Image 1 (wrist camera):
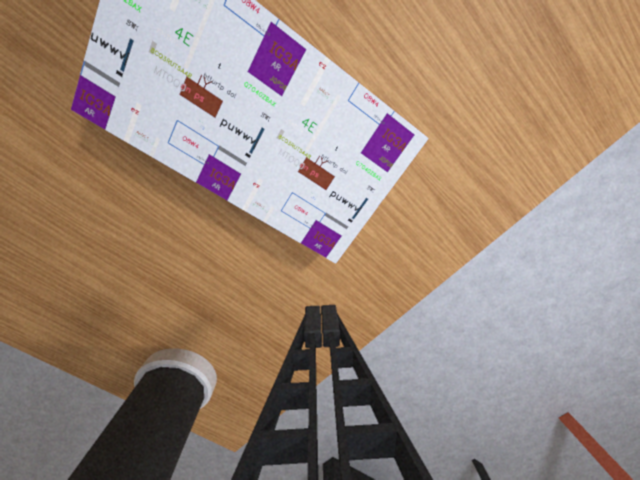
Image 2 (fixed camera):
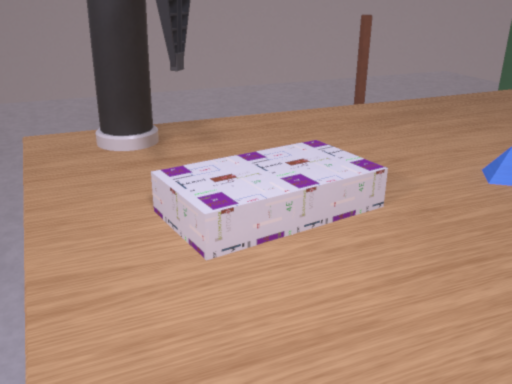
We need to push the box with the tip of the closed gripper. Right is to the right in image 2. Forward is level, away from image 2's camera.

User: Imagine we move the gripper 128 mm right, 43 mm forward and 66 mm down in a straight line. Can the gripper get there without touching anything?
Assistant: Yes
